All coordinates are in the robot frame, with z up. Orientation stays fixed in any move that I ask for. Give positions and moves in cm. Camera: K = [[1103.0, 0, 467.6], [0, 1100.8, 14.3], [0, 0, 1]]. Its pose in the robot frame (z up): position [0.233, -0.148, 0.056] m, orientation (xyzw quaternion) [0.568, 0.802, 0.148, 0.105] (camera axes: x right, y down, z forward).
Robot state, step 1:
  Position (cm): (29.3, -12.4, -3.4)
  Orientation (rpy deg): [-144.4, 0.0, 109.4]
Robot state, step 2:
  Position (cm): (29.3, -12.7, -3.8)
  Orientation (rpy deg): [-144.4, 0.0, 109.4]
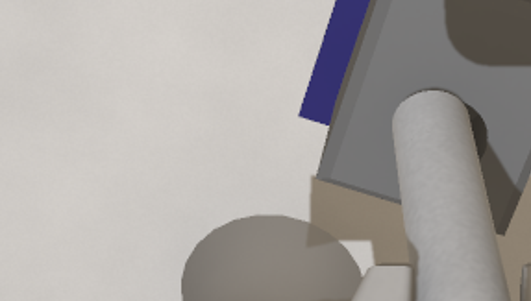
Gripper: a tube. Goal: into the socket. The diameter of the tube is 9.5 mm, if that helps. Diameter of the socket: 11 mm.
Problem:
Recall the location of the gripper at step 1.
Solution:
(29.3, -12.4, -3.4)

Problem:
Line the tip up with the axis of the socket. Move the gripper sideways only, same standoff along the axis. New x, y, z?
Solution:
(29.5, -12.5, -3.8)
